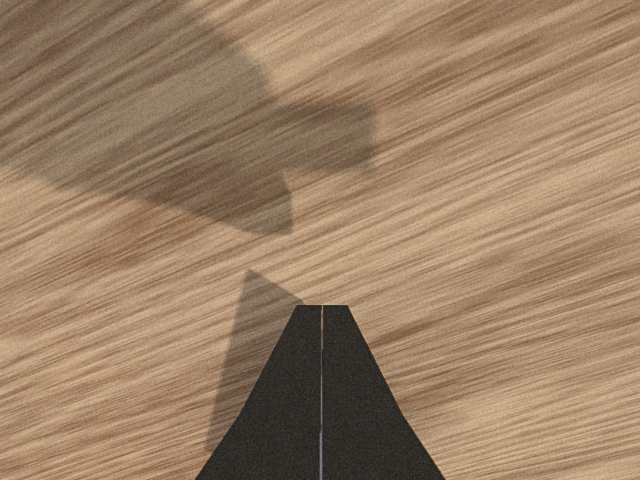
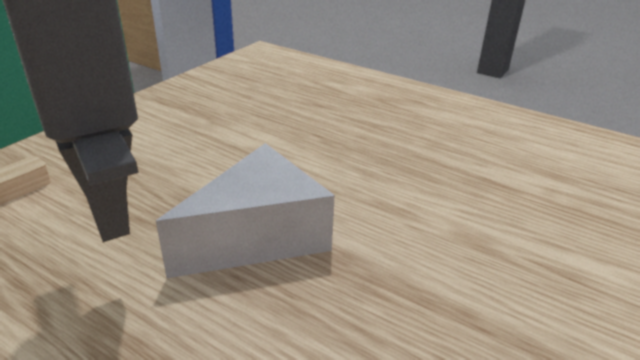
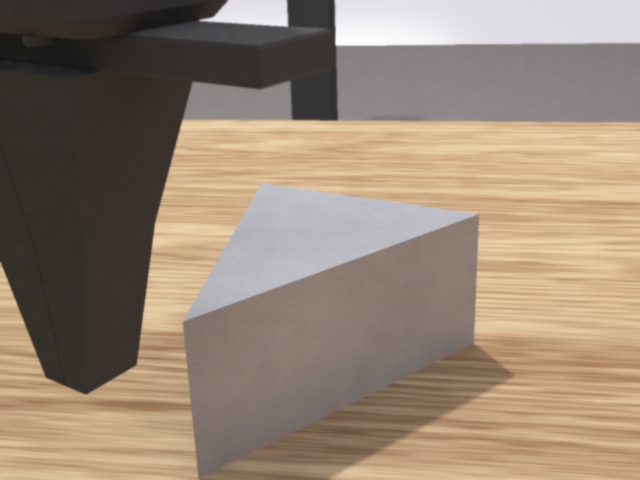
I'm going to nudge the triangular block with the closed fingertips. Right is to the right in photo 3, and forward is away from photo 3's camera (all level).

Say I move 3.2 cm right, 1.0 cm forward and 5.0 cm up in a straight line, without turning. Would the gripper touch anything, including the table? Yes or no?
No
